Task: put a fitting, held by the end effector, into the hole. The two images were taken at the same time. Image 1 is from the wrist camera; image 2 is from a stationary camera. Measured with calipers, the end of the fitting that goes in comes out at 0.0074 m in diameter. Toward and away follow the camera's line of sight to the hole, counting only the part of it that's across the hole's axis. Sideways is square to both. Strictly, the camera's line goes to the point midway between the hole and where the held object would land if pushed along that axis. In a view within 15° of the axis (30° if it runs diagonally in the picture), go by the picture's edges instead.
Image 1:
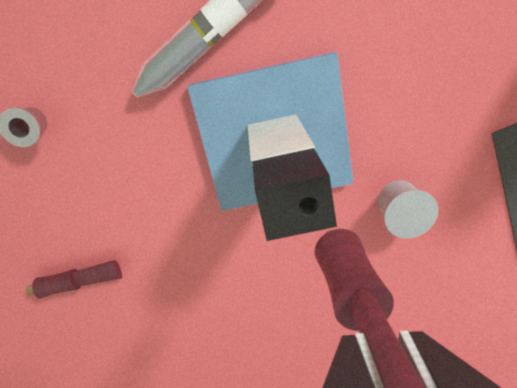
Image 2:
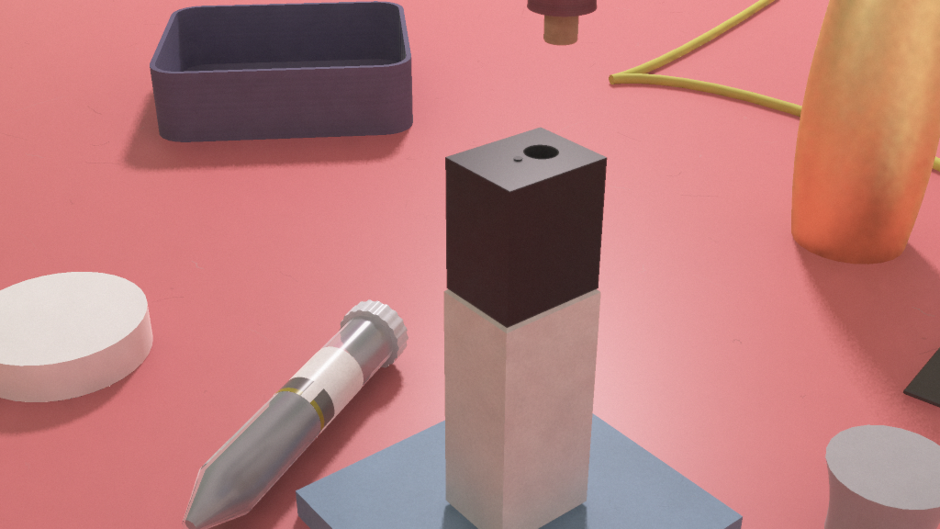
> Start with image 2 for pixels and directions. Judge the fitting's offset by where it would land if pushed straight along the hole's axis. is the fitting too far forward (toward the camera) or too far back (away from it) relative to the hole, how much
too far back, 2.3 mm
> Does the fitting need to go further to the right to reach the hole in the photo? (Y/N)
N
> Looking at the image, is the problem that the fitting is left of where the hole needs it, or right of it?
It's right of it.
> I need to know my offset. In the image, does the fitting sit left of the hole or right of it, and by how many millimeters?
Right of it, 3.3 mm
